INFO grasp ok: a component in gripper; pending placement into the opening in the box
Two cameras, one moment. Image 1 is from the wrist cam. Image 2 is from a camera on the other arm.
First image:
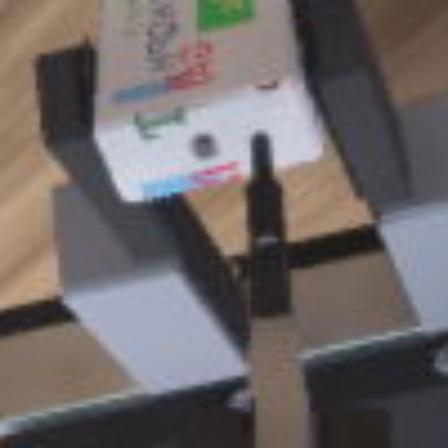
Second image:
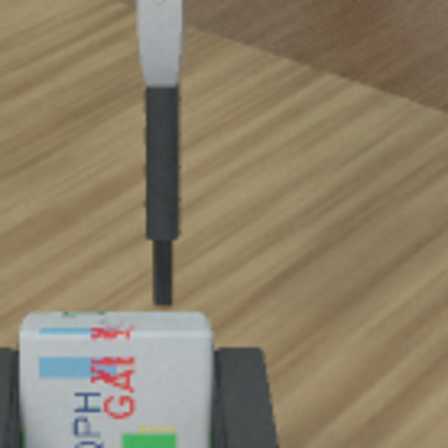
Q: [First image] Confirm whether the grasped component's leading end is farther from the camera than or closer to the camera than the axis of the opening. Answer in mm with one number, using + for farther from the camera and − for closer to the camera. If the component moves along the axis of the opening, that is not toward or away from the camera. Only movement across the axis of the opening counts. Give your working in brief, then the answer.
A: The first image: tip at (260, 142), opening at (204, 147)
The second image: tip at (163, 304), opening at (111, 321)
Let g be the gap along the axis, d the offset away from the first image's camera, and s the offset to the right in the first image
s ≈ 6.6 mm
In the first image it looks -0.3 mm out along the axis: 0.64 g + 0.77 d - 0.02 s = -0.3
In the second image it looks 2.3 mm out along the axis: 0.98 g - 0.21 d - 0.05 s = 2.3
Solving: g = 2.2 mm, d = -2.1 mm
Final answer: -2.1
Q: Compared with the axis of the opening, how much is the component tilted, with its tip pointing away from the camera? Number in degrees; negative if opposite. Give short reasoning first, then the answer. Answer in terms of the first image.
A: Tip at (260, 142)
30 mm back along its center line: (274, 336)
If it were straight, that would be at (273, 327)
The difference has a component of 9.7 px farther from the camera
At about 6.68 px/mm, that's 9.7 / 6.68 = 1.5 mm
Its rear end leans asin(1.5 / 30) = 3° that way, so its tip points closer to the camera
Final answer: -3
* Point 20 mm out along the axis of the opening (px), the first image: (208, 264)
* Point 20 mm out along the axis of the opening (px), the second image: (110, 171)
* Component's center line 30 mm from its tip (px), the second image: (162, 77)
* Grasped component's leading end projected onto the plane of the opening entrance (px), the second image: (163, 320)
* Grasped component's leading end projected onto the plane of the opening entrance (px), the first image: (259, 130)
